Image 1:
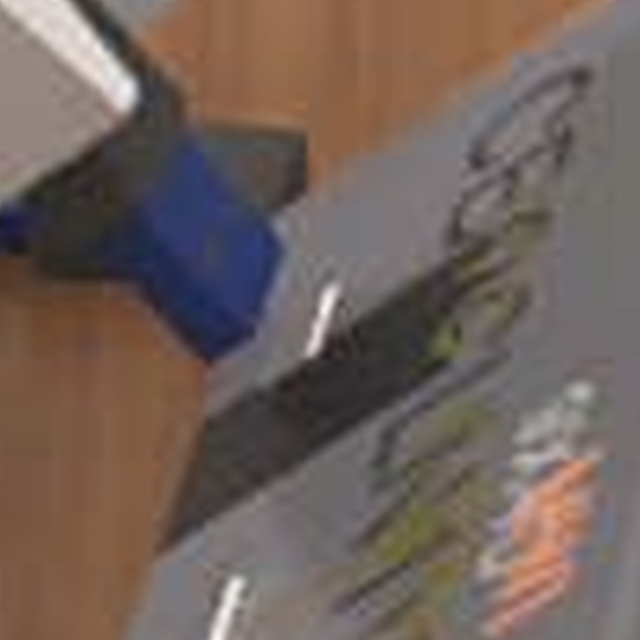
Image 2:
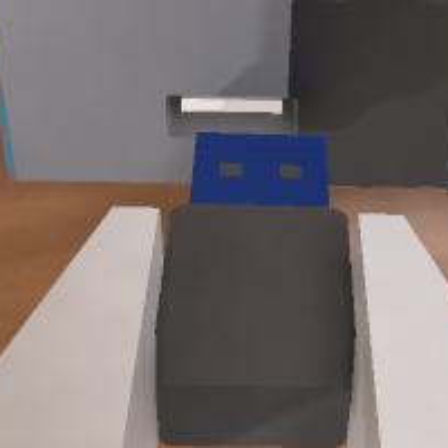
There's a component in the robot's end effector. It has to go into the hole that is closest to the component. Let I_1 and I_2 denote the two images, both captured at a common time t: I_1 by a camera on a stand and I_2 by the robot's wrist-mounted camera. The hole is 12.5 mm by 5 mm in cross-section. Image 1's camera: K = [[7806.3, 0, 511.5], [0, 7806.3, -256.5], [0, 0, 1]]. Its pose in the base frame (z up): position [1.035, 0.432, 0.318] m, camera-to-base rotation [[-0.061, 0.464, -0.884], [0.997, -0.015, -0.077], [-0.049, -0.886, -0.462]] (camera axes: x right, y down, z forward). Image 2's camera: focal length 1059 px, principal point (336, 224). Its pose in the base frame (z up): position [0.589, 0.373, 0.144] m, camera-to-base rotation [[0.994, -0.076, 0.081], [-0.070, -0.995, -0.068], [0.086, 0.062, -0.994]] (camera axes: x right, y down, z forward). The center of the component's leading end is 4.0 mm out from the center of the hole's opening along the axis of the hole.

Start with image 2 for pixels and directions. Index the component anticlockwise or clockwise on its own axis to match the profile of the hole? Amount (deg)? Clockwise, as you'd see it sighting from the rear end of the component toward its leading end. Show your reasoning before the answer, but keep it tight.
Across its leading end, its midline runs from (196, 149) to (324, 154)
Matched to the hole, that would run from (196, 149) to (324, 154)
So it's rolled about 0°
=> 0°
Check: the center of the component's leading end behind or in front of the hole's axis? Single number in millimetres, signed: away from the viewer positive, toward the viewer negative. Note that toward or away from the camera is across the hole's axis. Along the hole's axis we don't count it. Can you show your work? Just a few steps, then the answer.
Image 2: leading end at (261, 151), hole at (231, 118)
Image 1: leading end at (247, 308), hole at (304, 321)
Let g be the gap along the axis, d the offset away from image 2's camera, and s the offset to the right in image 2
s ≈ 2.8 mm
In image 2 it looks 3.0 mm out along the axis: 0.58 g + 0.82 d - 0.02 s = 3.0
In image 1 it looks 3.2 mm out along the axis: 0.95 g + 0.15 d - 0.27 s = 3.2
Solving: g = 4.0 mm, d = 0.9 mm
=> +0.9
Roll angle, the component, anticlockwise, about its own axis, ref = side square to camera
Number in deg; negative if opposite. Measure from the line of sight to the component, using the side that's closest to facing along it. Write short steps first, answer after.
Across its leading end, its midline runs from (196, 149) to (324, 154)
Square to the camera, that would run from (196, 149) to (324, 154)
So it's rolled about 0°
=> 0
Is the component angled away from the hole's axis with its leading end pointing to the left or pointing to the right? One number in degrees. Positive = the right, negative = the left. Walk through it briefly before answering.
Leading end at (261, 151)
30 mm back along its center line: (254, 401)
If it were straight, that would be at (262, 401)
The difference has a component of 8.2 px to the left
At about 13.81 px/mm, that's 8.2 / 13.81 = 0.6 mm
Its rear end leans asin(0.6 / 30) = 1° that way, so its leading end points to the right
=> +1
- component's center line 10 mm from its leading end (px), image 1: (151, 201)
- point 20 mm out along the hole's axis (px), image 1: (110, 111)
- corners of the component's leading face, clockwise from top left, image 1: (240, 279), (289, 246), (255, 338), (205, 371)
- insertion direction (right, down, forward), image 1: [0.64, 0.72, 0.27]
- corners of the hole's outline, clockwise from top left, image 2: (165, 94), (298, 98), (295, 140), (167, 137)
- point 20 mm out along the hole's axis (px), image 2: (227, 260)
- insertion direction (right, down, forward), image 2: [-0.06, -0.66, 0.75]
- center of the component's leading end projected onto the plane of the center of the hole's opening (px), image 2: (261, 126)
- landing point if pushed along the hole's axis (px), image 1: (286, 350)
